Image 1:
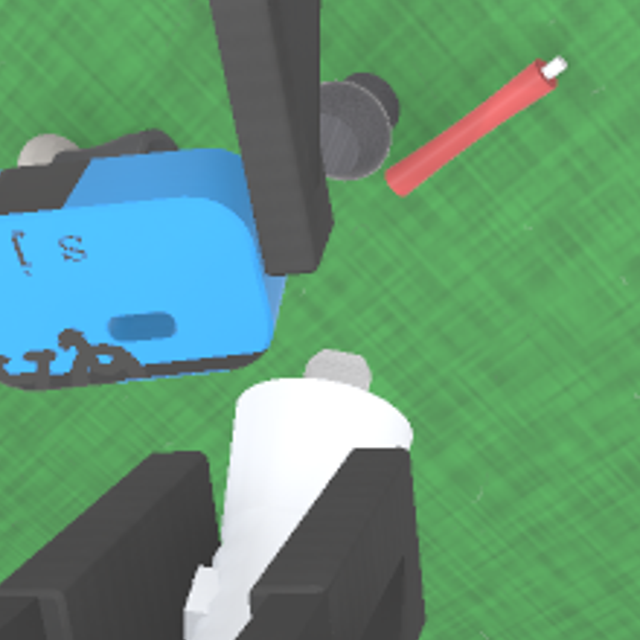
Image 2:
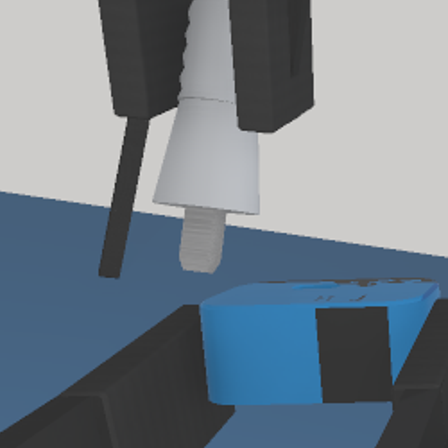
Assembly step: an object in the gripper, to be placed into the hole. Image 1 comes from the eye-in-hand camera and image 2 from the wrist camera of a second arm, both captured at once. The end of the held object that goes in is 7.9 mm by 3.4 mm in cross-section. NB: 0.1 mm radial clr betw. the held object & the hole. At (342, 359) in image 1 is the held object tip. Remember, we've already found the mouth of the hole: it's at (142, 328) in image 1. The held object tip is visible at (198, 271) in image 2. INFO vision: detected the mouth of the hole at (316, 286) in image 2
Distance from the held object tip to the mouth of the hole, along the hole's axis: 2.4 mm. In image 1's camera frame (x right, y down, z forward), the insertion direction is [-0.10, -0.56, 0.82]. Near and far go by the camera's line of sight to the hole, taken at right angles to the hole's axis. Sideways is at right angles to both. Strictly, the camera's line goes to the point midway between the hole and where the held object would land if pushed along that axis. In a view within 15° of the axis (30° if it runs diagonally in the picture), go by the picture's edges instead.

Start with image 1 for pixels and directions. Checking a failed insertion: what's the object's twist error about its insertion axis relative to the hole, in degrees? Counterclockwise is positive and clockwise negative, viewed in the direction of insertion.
-16°

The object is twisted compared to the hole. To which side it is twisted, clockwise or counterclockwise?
Clockwise

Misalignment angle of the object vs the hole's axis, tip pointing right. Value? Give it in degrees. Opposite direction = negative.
+3

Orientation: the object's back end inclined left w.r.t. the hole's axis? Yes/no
Yes

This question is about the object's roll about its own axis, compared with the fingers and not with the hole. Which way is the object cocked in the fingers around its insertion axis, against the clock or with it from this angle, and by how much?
With the clock, 16°

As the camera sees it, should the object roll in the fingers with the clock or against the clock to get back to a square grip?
against the clock

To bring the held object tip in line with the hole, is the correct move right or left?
Left

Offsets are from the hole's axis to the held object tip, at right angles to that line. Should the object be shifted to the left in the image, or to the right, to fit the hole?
It should be shifted to the left.

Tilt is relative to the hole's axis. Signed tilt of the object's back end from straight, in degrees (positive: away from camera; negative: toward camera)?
+13°

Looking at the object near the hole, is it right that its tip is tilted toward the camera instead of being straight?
Yes

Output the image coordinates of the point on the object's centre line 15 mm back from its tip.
(319, 444)

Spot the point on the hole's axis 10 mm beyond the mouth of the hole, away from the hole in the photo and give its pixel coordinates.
(125, 369)

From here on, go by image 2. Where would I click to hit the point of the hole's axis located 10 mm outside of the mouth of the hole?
(311, 229)

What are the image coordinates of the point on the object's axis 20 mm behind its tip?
(211, 163)

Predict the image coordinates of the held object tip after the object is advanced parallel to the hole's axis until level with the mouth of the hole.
(199, 284)

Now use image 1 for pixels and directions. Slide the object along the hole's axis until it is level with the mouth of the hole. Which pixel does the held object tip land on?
(343, 349)

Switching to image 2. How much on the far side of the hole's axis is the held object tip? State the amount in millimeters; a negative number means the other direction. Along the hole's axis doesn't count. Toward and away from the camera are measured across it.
+14.7

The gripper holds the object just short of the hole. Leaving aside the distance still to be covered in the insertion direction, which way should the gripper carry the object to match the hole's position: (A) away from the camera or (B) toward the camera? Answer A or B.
B
